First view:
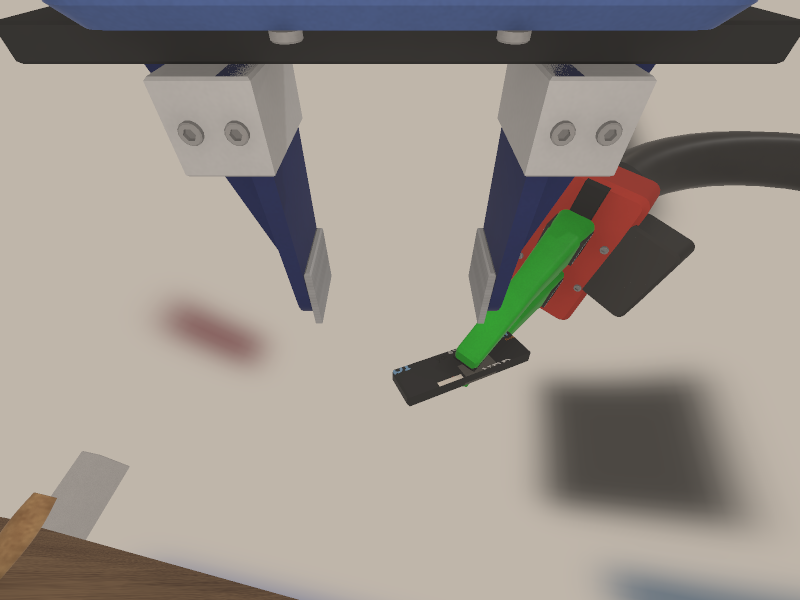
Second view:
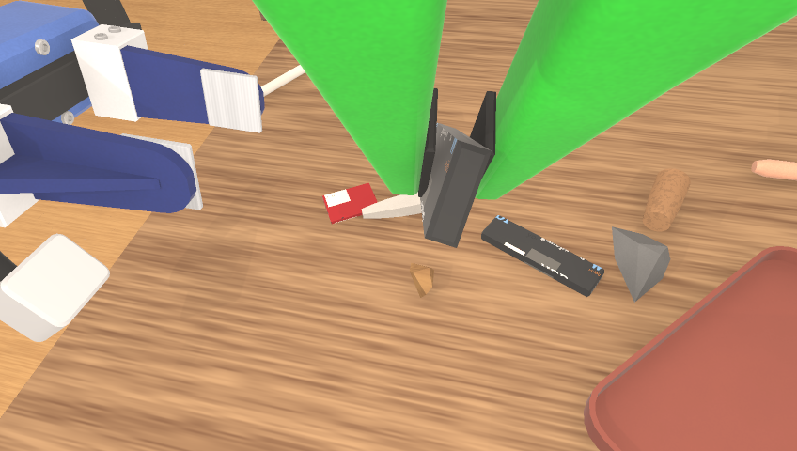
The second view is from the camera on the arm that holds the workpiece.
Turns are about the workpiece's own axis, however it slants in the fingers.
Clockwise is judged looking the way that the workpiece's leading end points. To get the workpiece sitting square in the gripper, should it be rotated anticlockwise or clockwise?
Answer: anticlockwise
